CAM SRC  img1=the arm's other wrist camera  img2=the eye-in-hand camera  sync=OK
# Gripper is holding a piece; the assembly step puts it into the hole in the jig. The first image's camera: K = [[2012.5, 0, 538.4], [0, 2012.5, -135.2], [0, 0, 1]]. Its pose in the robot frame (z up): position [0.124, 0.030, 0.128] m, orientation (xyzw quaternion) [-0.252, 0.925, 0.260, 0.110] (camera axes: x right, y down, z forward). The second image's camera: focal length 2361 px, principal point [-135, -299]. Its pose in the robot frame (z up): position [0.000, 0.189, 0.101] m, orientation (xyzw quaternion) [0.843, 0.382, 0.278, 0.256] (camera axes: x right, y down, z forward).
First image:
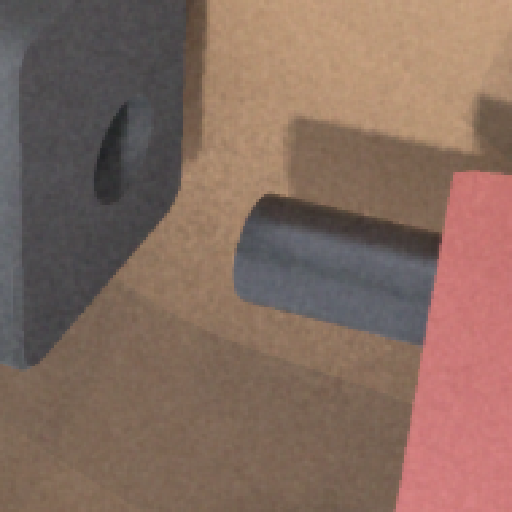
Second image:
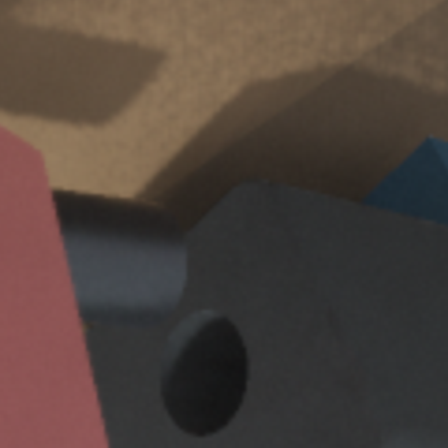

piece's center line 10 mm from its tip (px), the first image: [375, 275]
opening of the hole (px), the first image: [123, 150]
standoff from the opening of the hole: 10.8 mm
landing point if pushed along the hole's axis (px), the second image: [253, 287]

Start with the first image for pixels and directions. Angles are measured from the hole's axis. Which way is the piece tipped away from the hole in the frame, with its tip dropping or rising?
dropping

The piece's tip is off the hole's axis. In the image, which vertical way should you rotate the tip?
Up
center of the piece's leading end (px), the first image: [258, 247]
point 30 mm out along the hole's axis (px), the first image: [484, 267]
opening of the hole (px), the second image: [203, 372]
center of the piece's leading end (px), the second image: [146, 264]

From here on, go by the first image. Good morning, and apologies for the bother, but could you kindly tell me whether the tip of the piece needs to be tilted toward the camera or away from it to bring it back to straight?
Toward

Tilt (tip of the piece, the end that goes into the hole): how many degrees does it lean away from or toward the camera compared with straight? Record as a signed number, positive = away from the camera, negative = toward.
4°
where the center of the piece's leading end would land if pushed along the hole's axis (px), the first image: [137, 206]

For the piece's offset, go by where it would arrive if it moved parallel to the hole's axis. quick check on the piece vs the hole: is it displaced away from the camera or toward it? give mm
away from the camera, 6.5 mm

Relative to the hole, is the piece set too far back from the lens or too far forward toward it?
Too far back from the lens, 6.5 mm.
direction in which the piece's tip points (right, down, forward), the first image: [-0.94, -0.17, 0.29]
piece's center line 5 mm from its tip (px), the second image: [89, 257]
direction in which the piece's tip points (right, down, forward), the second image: [0.83, 0.21, 0.51]
